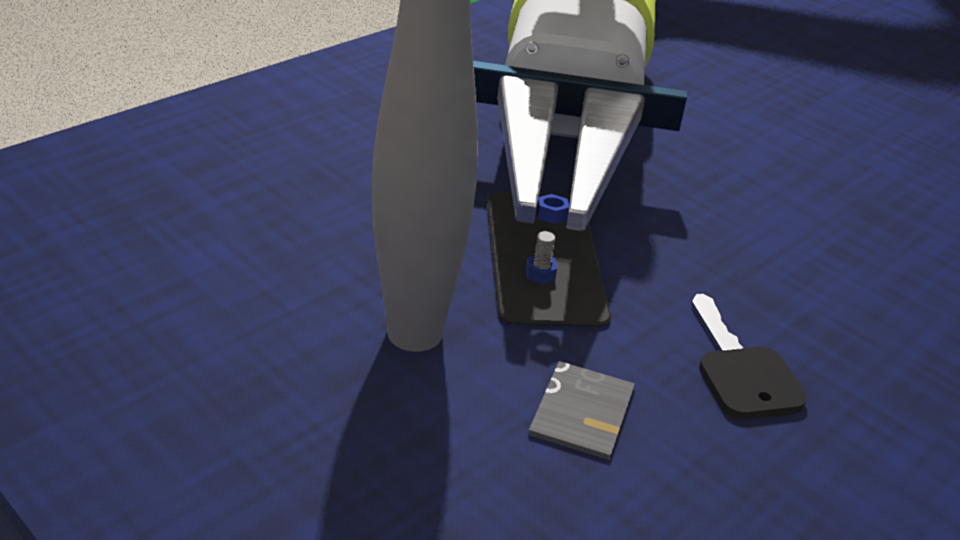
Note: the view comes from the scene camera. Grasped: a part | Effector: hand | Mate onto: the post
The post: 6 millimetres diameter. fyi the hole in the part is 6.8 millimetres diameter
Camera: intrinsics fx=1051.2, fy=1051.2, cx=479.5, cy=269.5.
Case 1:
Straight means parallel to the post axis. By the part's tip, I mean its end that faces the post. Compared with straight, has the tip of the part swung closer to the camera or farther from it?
closer

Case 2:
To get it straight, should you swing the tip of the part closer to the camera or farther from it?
farther

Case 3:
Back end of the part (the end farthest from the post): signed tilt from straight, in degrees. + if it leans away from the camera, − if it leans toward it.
6°

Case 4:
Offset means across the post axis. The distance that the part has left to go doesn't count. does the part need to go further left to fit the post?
yes

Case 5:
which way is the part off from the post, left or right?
right

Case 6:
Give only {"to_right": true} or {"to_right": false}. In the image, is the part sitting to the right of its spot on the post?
{"to_right": true}

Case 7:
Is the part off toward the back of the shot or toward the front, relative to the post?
Toward the front

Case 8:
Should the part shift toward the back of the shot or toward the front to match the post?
Toward the back

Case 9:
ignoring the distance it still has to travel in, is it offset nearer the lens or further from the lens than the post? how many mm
nearer the lens, 3.4 mm
